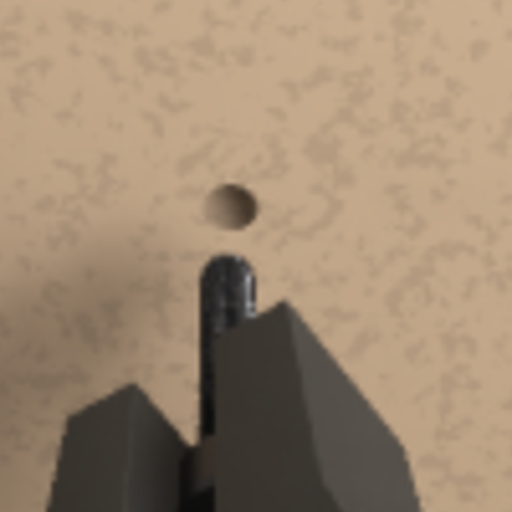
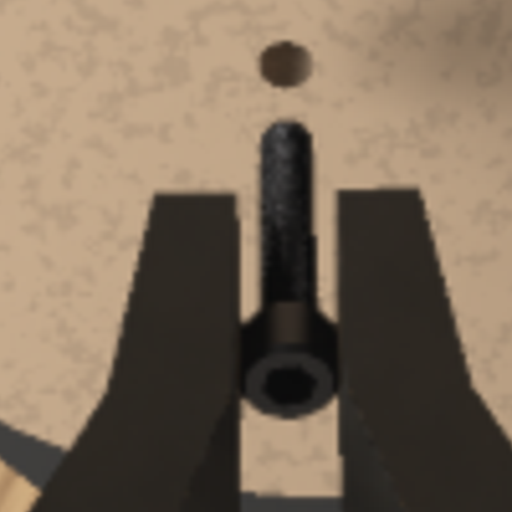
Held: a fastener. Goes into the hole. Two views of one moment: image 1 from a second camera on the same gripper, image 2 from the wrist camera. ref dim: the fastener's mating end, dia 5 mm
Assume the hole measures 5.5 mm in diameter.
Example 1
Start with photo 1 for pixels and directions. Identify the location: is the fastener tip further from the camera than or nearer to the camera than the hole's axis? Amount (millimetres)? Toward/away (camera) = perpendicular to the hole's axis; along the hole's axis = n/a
0.5 mm nearer

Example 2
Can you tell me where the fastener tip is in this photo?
(227, 273)

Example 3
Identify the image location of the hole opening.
(230, 208)

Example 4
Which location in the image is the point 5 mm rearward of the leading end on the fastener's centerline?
(227, 309)

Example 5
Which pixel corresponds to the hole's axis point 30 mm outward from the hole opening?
(238, 430)

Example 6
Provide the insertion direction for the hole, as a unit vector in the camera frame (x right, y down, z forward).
[-0.04, -0.40, 0.92]

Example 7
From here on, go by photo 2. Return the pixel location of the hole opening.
(285, 65)

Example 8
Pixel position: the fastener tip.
(286, 140)

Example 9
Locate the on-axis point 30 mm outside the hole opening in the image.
(283, 283)

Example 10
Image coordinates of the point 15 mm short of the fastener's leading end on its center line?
(287, 255)

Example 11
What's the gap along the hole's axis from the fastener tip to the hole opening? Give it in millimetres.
10.7 mm

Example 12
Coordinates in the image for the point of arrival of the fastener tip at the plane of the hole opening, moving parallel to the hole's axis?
(287, 71)

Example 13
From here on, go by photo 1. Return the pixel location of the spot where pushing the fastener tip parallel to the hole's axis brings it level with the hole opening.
(225, 203)

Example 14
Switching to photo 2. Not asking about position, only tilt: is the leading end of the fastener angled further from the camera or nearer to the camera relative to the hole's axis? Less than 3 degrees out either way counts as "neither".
neither

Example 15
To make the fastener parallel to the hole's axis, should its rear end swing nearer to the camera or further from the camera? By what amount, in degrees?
1 degree nearer
